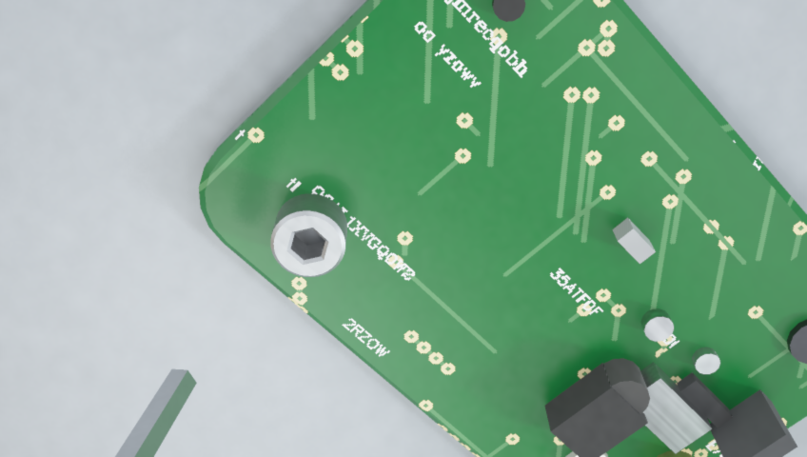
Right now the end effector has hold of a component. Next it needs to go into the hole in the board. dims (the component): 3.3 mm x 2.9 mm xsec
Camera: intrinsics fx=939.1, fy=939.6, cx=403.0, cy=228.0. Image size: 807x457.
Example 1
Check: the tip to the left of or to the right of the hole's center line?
Left
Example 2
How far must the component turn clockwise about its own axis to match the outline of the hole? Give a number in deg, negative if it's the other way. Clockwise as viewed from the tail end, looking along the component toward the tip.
-14
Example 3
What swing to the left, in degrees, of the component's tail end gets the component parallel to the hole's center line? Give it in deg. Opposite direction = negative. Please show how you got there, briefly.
Tip at [181, 380]
10 mm back along its center line: [147, 436]
If it were straight, that would be at [158, 445]
The difference has a component of 13.2 px to the left
At about 11.07 px/mm, that's 13.2 / 11.07 = 1.2 mm
Its tail end leans asin(1.2 / 10) = 7° that way, so its tip points to the right
Final answer: -7
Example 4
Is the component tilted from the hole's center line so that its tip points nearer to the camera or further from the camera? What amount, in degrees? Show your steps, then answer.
If it were straight, the component would be seen about 38° from end-on
It's seen about 35° from end-on
Its tail end leans 38 - 35 = 3° nearer to the camera, so its tip points further from the camera
Final answer: Further, 3°
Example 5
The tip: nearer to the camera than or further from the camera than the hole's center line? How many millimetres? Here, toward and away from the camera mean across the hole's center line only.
Further, 11.5 mm
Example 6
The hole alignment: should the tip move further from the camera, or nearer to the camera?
Nearer
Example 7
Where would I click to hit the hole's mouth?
[307, 246]
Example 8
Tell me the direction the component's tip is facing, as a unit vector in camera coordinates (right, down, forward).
[0.09, -0.36, 0.93]
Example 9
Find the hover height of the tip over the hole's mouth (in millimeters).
13.7 mm
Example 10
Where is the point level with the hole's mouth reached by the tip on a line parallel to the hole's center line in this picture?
[206, 310]
